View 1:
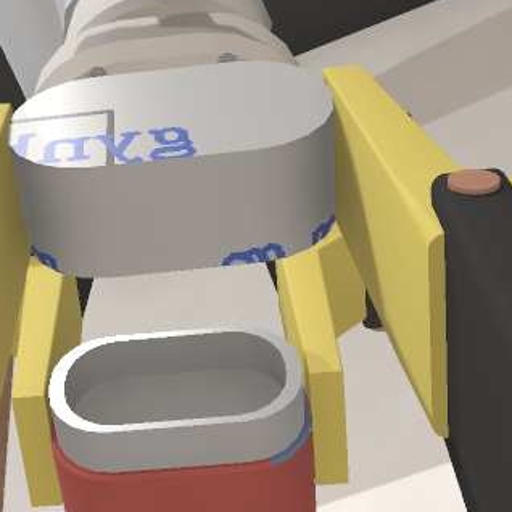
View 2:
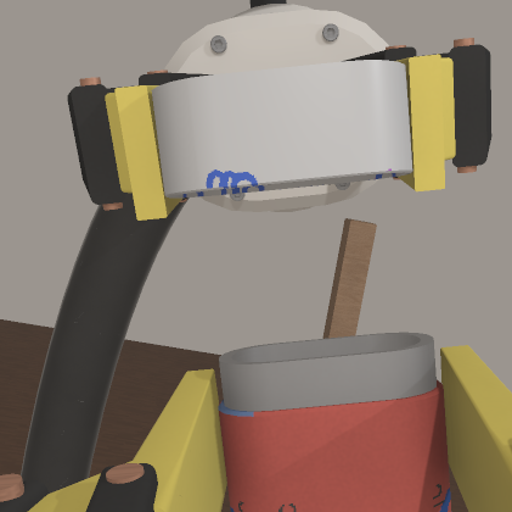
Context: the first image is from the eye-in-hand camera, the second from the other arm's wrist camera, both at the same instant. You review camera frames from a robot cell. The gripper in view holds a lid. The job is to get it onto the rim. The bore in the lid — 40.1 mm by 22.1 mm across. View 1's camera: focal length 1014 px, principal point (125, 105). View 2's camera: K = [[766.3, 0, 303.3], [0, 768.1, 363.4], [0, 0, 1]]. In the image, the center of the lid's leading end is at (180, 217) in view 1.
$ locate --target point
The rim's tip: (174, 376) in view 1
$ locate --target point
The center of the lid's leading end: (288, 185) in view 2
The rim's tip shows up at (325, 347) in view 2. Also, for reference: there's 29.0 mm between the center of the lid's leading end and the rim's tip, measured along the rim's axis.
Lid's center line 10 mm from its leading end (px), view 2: (283, 126)
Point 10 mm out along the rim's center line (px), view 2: (320, 292)
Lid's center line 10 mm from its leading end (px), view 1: (173, 156)
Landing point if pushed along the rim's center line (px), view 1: (198, 373)

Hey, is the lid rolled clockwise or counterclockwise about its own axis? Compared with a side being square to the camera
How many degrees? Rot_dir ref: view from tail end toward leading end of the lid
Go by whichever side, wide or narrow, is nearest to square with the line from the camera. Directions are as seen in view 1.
1 degree clockwise
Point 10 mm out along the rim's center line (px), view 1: (167, 325)
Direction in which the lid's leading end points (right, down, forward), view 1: [0.12, 0.88, 0.46]
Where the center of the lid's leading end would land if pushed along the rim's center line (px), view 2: (305, 349)

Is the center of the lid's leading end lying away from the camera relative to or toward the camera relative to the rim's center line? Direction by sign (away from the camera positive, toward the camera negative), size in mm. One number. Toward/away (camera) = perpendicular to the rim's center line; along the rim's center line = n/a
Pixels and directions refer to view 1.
0.0
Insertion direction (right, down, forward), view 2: [0.10, 0.98, 0.18]

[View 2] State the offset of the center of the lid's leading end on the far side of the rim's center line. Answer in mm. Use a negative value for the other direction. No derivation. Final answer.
-0.1

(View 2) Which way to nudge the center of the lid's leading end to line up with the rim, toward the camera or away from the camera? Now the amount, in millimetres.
0.1 mm away
